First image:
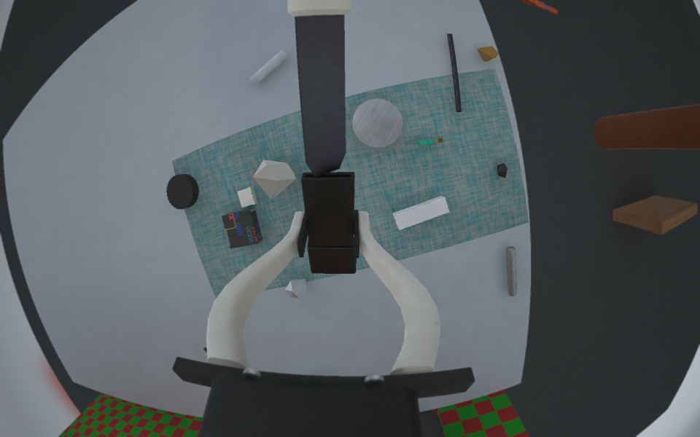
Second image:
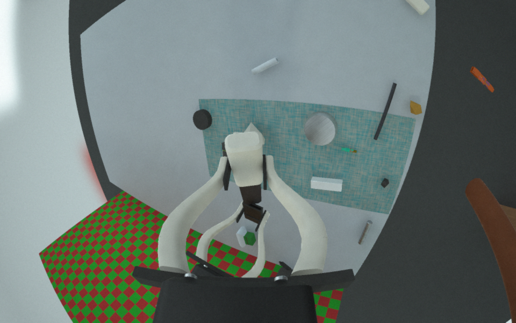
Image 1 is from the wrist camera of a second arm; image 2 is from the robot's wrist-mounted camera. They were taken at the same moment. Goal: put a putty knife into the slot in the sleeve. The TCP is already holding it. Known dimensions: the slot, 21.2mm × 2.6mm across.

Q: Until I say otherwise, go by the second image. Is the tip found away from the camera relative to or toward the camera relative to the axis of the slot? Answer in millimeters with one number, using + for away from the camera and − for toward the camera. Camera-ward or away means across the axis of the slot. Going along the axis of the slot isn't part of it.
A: 2
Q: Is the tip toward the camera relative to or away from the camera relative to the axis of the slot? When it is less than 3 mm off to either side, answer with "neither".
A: neither
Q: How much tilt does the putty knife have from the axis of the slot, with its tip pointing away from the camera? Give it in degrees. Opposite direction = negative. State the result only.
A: 1
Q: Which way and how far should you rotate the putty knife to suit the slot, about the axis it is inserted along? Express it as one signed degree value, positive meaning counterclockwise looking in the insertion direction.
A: -33°
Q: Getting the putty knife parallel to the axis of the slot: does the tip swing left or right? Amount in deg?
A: Left, 1 deg
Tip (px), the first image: [327, 172]
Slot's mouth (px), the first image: [328, 175]
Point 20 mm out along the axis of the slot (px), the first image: [326, 135]
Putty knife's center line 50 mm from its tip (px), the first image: [322, 66]
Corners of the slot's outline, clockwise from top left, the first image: [306, 174], [350, 173], [350, 176], [305, 176]
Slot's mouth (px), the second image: [252, 205]
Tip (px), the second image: [252, 203]
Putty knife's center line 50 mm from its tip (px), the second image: [250, 188]
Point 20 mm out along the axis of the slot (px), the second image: [251, 199]
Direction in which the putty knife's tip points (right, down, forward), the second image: [0.02, 0.48, 0.87]
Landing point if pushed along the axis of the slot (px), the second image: [252, 203]
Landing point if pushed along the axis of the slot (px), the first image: [327, 172]
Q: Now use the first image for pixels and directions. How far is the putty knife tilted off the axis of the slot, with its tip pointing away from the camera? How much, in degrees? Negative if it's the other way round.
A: 1
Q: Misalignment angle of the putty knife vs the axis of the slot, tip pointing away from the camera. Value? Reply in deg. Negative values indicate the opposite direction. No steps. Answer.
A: 1
